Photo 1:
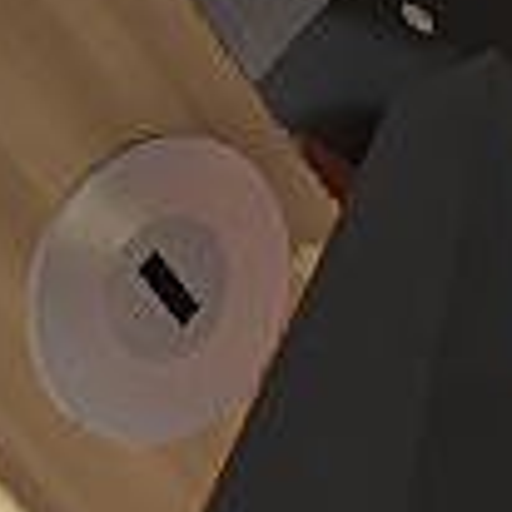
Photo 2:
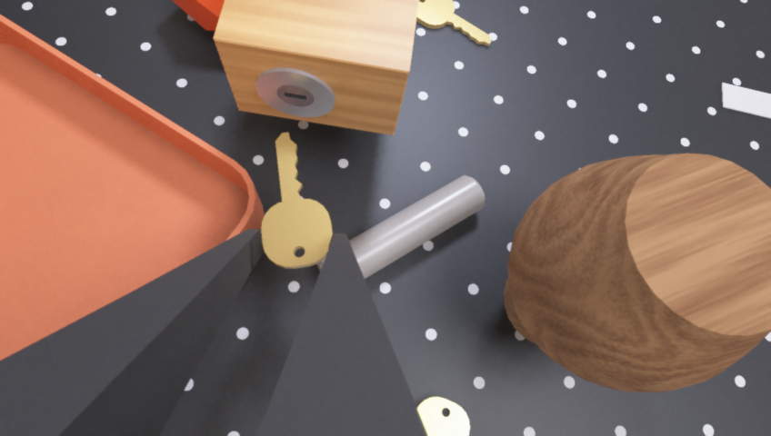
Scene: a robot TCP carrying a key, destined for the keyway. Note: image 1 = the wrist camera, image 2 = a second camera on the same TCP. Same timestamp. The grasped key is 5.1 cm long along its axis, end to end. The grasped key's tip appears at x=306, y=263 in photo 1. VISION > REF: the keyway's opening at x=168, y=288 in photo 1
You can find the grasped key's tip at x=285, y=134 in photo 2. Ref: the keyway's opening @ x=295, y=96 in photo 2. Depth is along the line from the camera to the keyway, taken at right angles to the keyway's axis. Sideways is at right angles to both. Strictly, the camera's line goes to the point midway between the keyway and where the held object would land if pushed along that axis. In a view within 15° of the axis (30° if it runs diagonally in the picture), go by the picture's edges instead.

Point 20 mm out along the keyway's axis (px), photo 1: x=298, y=323
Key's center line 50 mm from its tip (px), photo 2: x=301, y=263
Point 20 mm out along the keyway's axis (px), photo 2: x=284, y=144
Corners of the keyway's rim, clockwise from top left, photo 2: x=284, y=92, x=306, y=95, x=306, y=99, x=284, y=96
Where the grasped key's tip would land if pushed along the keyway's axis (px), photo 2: x=291, y=105
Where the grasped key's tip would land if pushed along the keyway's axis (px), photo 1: x=227, y=245
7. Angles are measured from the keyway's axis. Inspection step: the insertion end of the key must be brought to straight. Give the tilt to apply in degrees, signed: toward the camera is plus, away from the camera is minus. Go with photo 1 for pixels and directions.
15°
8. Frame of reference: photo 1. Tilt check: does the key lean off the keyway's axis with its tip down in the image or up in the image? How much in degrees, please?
Down, 9 degrees
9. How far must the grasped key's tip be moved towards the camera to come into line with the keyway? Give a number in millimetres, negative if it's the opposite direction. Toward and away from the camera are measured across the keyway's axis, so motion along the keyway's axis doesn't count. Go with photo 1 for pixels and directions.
5.4
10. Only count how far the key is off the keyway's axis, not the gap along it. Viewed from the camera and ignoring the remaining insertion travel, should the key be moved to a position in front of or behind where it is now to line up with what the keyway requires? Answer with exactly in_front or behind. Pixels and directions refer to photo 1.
in_front
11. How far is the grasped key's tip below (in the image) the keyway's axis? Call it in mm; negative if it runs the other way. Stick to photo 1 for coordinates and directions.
-5.3
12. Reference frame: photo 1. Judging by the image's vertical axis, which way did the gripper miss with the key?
Up
